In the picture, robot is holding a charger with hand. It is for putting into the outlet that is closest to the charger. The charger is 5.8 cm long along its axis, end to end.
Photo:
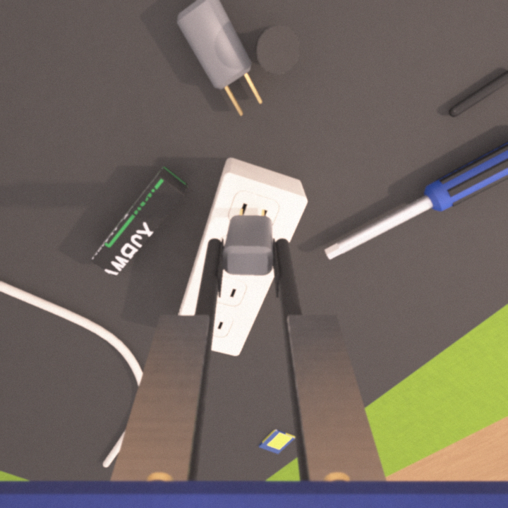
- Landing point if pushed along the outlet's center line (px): [252, 212]
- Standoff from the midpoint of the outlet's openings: 1.9 mm
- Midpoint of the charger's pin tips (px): [252, 213]
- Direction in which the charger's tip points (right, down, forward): [0.05, -0.50, 0.86]
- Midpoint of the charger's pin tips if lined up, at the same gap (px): [253, 213]
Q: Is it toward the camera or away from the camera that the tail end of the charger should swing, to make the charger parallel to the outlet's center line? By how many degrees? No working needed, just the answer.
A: Away, 1°
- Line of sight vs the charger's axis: 24°
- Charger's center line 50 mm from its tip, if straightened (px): [253, 257]
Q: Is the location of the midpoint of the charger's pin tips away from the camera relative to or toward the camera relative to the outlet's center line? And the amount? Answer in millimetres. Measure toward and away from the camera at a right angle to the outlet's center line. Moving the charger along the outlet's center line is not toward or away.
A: Away, 0.2 mm
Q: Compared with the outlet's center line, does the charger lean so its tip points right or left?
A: Right
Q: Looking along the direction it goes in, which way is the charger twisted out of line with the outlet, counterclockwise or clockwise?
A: It's twisted 19° counterclockwise out of line.
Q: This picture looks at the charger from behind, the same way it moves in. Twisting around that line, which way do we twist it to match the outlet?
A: Clockwise.
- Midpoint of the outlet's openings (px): [253, 212]
